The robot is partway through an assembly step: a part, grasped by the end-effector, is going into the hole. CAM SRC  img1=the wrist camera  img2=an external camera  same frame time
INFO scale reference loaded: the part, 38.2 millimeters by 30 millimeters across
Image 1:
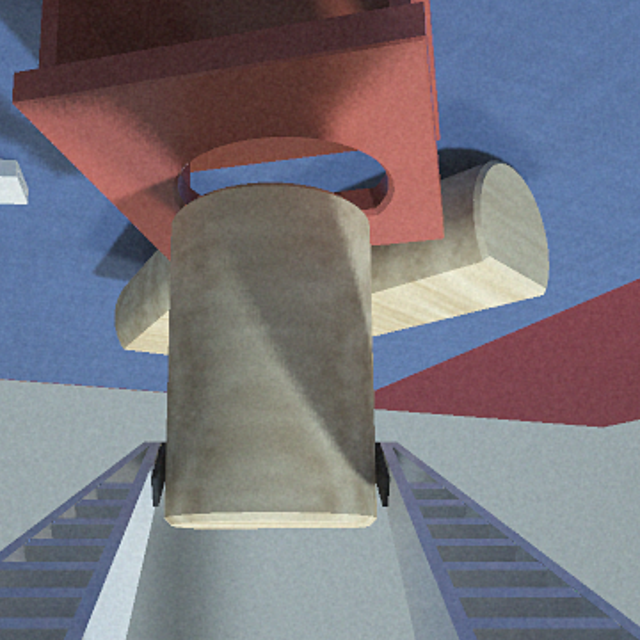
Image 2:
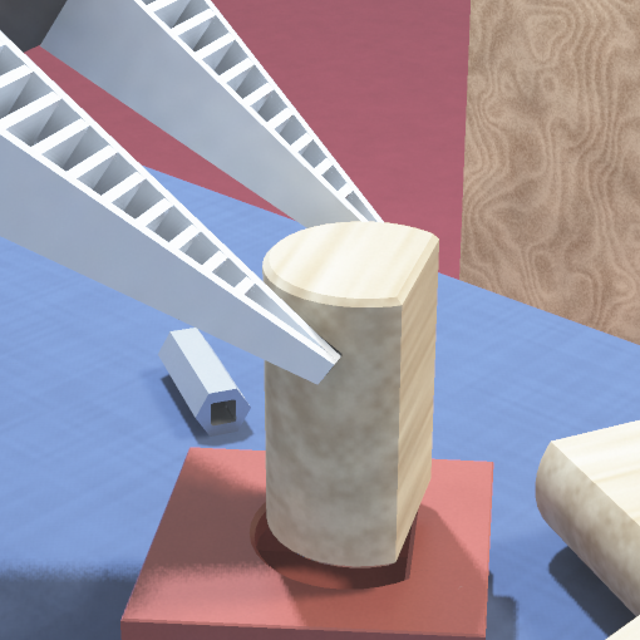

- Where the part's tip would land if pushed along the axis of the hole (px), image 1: x=270, y=202
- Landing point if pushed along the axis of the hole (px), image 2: x=361, y=536
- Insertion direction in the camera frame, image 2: [-0.06, 0.91, 0.41]
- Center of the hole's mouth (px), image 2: x=353, y=528
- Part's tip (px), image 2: x=361, y=516
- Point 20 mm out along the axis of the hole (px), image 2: x=354, y=444
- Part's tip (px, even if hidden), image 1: x=270, y=226
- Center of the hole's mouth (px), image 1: x=283, y=195
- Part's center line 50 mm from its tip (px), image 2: x=364, y=294
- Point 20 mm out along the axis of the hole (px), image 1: x=283, y=295
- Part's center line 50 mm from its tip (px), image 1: x=270, y=483

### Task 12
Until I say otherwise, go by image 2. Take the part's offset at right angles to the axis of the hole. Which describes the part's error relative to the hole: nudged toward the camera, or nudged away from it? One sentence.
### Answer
It's nudged toward the camera.

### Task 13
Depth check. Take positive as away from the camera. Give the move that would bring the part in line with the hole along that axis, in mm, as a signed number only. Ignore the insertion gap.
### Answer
+3.2

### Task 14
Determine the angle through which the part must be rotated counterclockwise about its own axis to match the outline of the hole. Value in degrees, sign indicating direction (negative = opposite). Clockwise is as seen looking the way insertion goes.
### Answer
9

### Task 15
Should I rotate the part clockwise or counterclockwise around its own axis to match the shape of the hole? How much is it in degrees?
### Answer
Counterclockwise, 9 deg
